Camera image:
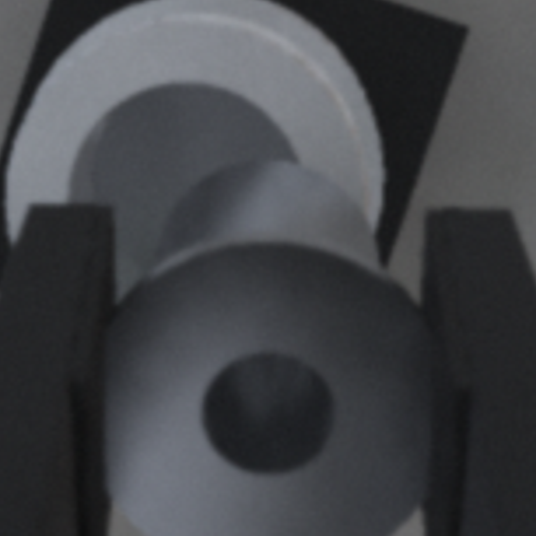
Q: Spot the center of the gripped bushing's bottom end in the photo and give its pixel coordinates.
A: x=266, y=265
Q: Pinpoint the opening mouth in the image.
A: x=186, y=201
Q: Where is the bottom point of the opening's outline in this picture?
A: x=186, y=320
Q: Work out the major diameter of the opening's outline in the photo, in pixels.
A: 239 px
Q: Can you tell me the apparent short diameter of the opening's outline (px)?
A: 236 px
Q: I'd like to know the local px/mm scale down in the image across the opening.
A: 11.1
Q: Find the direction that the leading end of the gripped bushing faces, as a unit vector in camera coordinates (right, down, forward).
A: [0.02, -0.24, 0.97]
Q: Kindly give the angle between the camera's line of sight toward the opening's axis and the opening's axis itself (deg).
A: 8.8°
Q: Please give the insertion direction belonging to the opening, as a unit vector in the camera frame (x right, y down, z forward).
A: [0.05, -0.04, 1.00]
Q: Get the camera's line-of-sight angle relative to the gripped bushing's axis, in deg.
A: 21.5°
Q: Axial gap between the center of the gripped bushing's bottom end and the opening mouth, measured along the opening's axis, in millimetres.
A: Can't tell exactly from nearly end-on: roughly 0 to 12 mm. A side view would settle it.
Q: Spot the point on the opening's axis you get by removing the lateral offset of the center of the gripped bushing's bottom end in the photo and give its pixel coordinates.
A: x=184, y=204
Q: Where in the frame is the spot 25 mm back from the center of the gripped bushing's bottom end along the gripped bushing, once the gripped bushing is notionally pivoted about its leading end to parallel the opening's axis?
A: x=258, y=324
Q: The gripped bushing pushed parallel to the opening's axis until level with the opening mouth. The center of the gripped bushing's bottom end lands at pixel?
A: x=267, y=261
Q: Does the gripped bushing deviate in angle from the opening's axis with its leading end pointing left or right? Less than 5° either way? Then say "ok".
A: ok
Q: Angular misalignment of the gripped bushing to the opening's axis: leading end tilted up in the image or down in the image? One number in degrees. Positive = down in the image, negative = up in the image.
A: -11.6
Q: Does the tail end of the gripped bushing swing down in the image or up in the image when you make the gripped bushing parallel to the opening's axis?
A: up
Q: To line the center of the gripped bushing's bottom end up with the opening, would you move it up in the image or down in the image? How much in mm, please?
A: up, 5.4 mm
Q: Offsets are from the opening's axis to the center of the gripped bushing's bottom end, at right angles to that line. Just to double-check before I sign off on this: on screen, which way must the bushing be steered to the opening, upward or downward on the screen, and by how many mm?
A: Upward, 5.4 mm
